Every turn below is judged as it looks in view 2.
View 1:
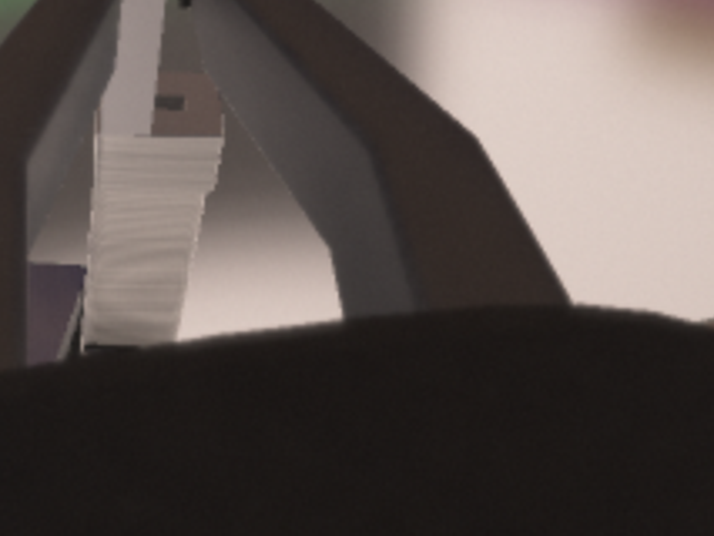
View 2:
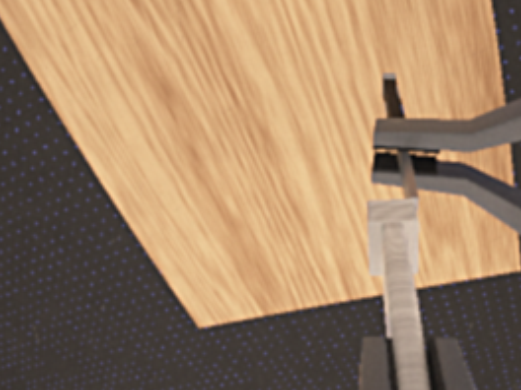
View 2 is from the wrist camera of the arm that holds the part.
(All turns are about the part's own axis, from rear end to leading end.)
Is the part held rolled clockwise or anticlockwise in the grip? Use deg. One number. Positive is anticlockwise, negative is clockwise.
4
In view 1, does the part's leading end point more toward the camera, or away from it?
toward
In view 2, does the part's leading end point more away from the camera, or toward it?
away
